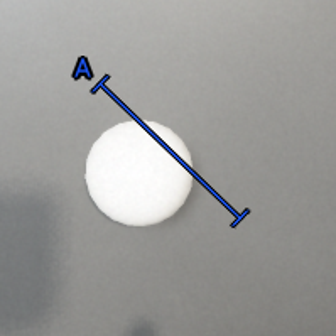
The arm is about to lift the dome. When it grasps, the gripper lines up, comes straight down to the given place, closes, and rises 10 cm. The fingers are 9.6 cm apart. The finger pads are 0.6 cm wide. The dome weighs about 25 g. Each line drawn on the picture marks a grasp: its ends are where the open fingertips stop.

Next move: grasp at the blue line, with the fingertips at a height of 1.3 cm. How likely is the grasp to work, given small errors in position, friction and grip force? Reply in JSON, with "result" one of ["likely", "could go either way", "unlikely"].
{"result": "unlikely"}
